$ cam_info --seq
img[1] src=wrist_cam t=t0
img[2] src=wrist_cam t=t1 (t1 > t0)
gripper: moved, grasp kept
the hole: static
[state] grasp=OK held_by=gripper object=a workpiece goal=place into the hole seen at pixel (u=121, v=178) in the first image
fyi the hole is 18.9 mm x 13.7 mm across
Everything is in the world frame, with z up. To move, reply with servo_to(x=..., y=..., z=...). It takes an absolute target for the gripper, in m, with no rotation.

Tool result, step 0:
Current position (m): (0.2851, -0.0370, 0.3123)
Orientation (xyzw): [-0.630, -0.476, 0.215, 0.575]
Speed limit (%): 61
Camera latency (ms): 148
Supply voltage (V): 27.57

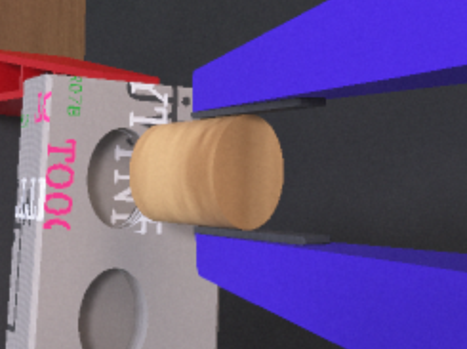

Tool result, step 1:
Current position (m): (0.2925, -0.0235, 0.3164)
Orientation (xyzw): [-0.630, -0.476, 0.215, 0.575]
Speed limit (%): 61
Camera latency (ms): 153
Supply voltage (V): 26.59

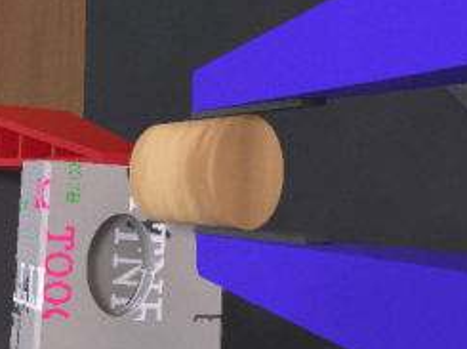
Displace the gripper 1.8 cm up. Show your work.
Now at (0.2925, -0.0235, 0.3164)
Move by (0.0000, 0.0000, 0.0180)
x: 0.2925 + 0.0000 = 0.2925
y: -0.0235 + 0.0000 = -0.0235
z: 0.3164 + 0.0180 = 0.3344
=> servo_to(x=0.2925, y=-0.0235, z=0.3344)

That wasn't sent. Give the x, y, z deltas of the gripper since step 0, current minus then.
(0.0074, 0.0135, 0.0041)

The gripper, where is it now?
(0.2925, -0.0235, 0.3164)
